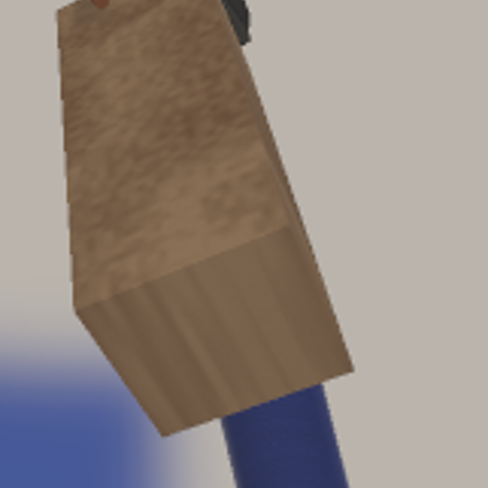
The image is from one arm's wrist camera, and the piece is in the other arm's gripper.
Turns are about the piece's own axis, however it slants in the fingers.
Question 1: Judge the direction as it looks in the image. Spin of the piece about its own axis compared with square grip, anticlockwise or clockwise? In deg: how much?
Clockwise, 11 degrees

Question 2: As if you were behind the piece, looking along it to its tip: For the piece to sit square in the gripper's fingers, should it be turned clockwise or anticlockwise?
Clockwise
